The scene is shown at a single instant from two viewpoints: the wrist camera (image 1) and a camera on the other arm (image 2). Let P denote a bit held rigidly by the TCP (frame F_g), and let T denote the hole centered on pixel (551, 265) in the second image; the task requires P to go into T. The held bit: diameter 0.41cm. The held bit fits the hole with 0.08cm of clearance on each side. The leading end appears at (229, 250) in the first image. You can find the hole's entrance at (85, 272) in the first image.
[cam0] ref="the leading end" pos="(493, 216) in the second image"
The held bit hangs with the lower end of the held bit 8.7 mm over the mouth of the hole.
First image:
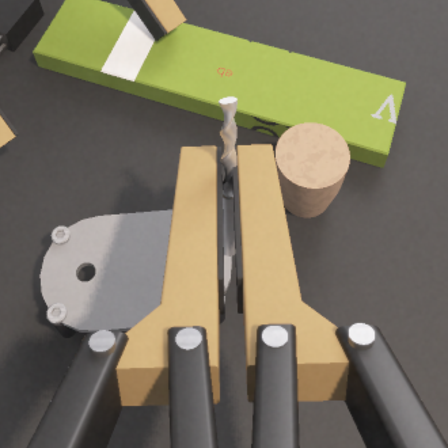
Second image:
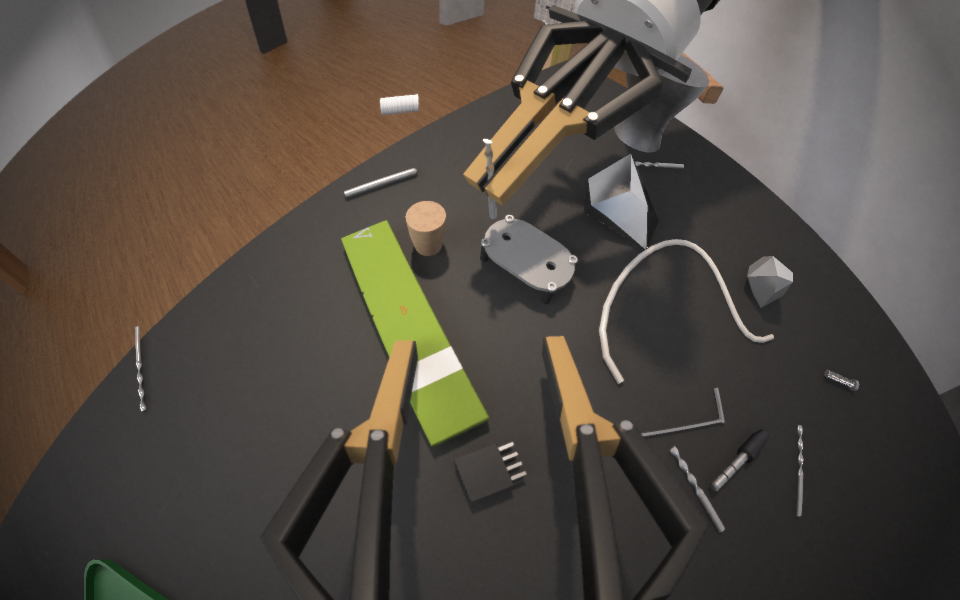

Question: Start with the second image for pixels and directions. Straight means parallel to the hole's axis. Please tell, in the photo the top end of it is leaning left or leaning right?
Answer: left

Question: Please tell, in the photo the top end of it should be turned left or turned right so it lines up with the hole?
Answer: right

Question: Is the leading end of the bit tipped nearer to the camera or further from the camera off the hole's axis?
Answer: Further

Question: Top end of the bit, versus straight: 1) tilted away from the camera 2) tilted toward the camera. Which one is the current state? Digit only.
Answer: 2

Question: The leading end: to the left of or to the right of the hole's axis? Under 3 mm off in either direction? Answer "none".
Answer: Left

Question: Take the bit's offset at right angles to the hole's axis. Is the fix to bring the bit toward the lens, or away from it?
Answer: Toward the lens, 16.8 mm.

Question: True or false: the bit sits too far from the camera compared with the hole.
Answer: True
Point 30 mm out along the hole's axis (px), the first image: (64, 231)
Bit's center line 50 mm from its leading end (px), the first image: (228, 134)
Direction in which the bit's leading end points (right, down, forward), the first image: [0.01, 0.71, 0.70]
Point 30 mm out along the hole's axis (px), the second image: (564, 233)
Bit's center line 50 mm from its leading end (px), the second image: (488, 158)
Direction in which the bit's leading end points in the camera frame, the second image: [0.07, 0.34, 0.94]
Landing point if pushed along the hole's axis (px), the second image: (492, 226)
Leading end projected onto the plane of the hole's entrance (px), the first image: (229, 261)
